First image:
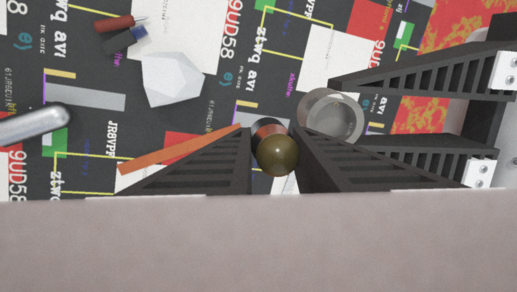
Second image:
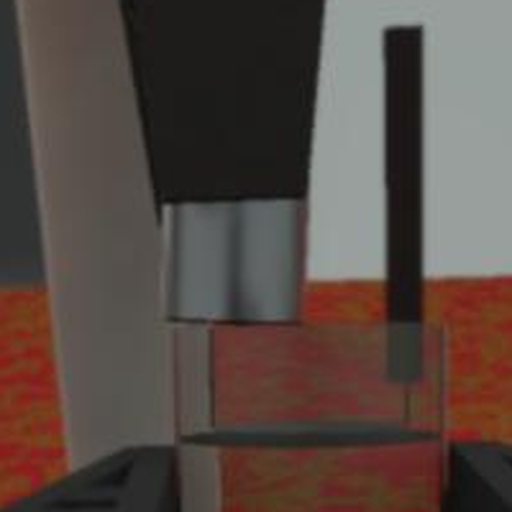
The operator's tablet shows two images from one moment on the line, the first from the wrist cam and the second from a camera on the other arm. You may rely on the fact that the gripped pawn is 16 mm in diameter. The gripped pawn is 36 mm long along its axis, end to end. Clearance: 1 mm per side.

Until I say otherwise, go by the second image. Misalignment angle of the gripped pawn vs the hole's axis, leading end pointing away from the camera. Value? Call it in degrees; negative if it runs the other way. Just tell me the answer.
2
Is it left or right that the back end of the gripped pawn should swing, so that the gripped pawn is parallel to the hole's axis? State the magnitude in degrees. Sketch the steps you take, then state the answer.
Leading end at (233, 322)
10 mm back along its center line: (235, 230)
If it were straight, that would be at (231, 230)
The difference has a component of 4.3 px right
At about 9.11 px/mm, that's 4.3 / 9.11 = 0.5 mm
Its back end leans asin(0.5 / 10) = 3° that way, so its leading end points left
Final answer: Left, 3°
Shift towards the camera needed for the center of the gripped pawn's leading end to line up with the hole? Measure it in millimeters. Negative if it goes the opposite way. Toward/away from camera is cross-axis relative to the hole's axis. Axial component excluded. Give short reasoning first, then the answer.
The second image: leading end at (233, 322), hole at (308, 325)
The first image: leading end at (267, 135), hole at (335, 123)
Let g be the gap along the axis, d the offset away from the second image's camera, and s the offset to the right in the second image
s ≈ -7.5 mm
In the second image it looks 0.4 mm out along the axis: 1.0 g - 0.01 d = 0.4
In the first image it looks -18.0 mm out along the axis: 0.35 g - 0.79 d - 0.5 s = -18.0
Solving: g = 0.7 mm, d = 27.8 mm
Final answer: 27.8
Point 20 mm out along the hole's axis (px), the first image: (351, 135)
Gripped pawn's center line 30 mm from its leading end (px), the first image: (278, 156)
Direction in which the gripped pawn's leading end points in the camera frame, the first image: [-0.10, -0.25, 0.96]
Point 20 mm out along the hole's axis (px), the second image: (306, 94)
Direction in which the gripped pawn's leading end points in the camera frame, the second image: [-0.03, 0.98, 0.19]
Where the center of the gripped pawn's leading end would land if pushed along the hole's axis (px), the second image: (233, 328)
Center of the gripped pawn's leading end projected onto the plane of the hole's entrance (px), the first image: (267, 135)
